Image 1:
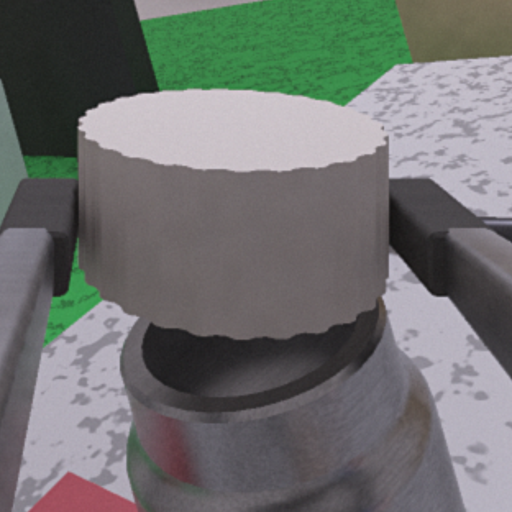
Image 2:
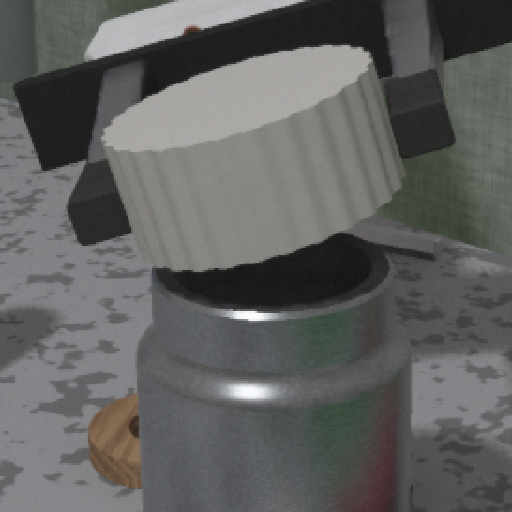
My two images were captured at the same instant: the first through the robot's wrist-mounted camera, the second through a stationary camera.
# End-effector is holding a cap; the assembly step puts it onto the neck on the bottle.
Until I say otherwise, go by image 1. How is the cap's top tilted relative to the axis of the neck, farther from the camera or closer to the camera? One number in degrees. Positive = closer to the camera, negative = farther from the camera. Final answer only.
0
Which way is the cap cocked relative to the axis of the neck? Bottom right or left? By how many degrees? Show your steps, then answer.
Bottom at x=228, y=255
20 mm back along its center line: x=228, y=138
If it were straight, that would be at x=197, y=143
The difference has a component of 31.6 px right
At about 5.82 px/mm, that's 31.6 / 5.82 = 5.4 mm
Its top leans asin(5.4 / 20) = 16° that way, so its bottom points left
Answer: 16° left
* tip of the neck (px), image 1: x=247, y=320
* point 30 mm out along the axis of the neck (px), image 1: x=199, y=152
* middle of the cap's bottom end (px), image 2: x=272, y=208
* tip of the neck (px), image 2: x=273, y=265
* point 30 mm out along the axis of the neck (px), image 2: x=270, y=113
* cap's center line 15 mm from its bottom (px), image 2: x=249, y=135
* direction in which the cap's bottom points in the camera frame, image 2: [0.27, 0.92, 0.28]
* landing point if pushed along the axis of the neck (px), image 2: x=273, y=266
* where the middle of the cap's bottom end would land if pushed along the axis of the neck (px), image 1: x=247, y=320
